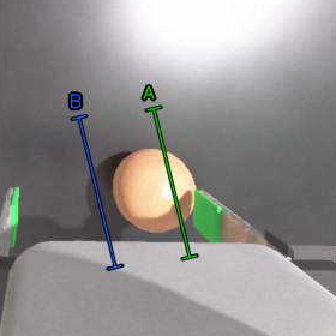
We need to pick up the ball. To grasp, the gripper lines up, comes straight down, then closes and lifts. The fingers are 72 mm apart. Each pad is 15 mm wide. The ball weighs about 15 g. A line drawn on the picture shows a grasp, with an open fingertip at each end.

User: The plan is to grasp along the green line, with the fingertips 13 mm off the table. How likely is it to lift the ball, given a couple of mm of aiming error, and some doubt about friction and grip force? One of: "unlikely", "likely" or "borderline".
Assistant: likely
